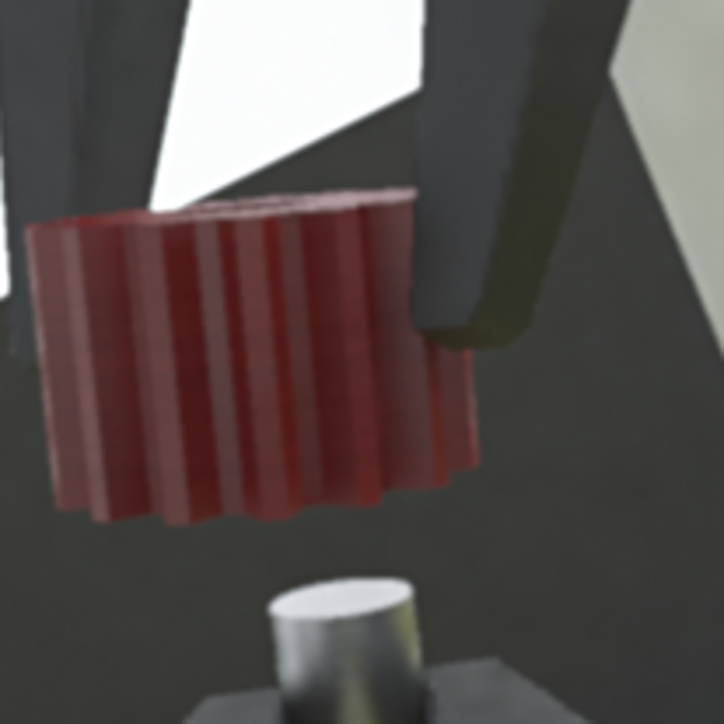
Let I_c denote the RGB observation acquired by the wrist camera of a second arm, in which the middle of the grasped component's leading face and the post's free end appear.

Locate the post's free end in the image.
(341, 598)
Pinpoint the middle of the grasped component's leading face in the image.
(268, 474)
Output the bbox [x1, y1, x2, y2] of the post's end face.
[271, 580, 411, 617]
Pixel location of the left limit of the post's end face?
(270, 607)
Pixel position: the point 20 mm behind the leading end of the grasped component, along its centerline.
(246, 243)
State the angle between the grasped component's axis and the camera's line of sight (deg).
79.0°
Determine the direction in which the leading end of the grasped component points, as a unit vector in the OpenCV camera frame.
[0.08, 0.99, 0.14]
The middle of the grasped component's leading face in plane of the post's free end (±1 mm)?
no
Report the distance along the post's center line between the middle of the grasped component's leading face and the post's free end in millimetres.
11.7 mm
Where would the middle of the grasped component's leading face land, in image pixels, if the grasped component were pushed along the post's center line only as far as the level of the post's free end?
(285, 605)
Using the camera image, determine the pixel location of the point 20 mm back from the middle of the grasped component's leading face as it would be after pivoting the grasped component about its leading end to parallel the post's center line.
(237, 244)
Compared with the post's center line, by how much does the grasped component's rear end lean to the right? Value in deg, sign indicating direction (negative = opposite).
2.1
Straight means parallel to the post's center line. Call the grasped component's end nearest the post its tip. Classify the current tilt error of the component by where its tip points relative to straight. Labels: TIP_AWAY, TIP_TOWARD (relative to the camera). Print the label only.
TIP_AWAY
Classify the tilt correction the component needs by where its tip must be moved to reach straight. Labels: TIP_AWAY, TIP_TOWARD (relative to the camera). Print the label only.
TIP_TOWARD
